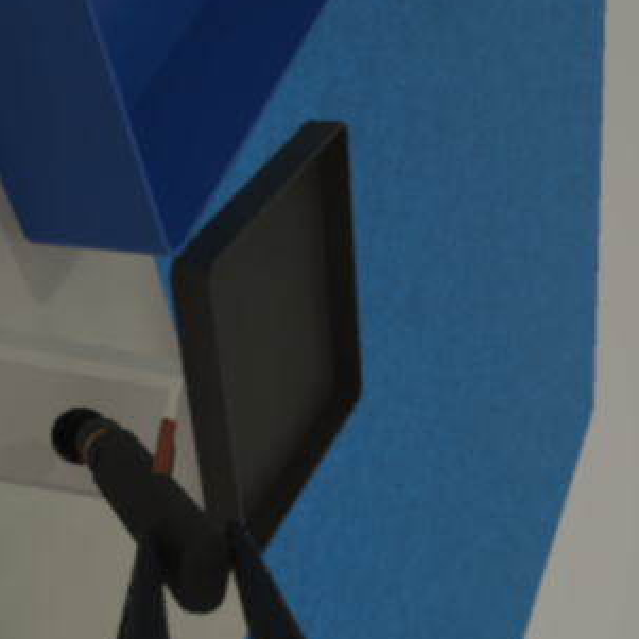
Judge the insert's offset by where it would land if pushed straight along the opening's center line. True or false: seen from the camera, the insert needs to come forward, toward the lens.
False
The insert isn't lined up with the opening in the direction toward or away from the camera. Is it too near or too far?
Too near
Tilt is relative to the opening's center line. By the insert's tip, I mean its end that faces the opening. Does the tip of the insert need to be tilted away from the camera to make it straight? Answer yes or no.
no
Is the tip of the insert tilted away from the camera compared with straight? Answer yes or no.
yes
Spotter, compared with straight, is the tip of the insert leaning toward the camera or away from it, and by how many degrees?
Away from the camera, 2.4°
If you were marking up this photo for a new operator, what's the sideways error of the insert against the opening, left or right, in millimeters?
Right, 3.6 mm
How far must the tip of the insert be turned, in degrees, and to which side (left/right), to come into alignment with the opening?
11.9 degrees, right
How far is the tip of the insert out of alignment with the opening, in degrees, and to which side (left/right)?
11.9 degrees, left
